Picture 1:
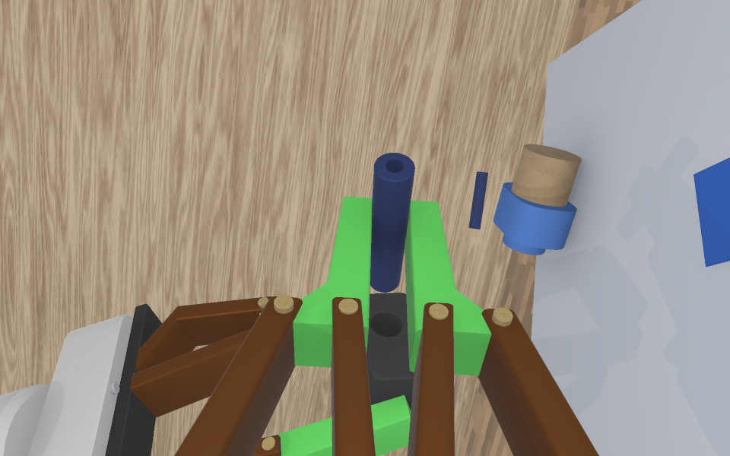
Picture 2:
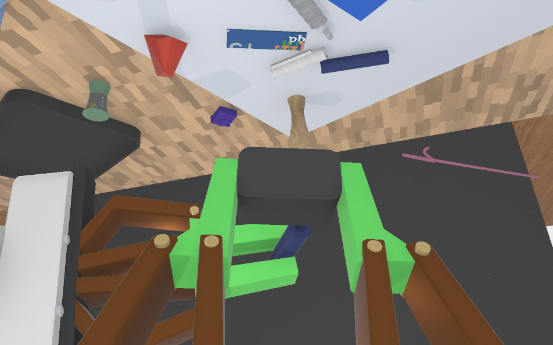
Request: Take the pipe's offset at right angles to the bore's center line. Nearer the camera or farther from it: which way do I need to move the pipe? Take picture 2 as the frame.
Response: Farther from it.
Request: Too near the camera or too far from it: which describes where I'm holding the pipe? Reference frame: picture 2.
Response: Too near the camera.
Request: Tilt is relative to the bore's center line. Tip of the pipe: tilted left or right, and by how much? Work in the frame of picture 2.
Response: Right by 12°
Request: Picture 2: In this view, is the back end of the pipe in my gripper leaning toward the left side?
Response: Yes
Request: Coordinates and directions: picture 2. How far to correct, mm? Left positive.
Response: 5.0 mm
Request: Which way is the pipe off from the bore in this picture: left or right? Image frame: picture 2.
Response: right
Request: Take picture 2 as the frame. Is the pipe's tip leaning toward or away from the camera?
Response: It's leaning away from the camera.
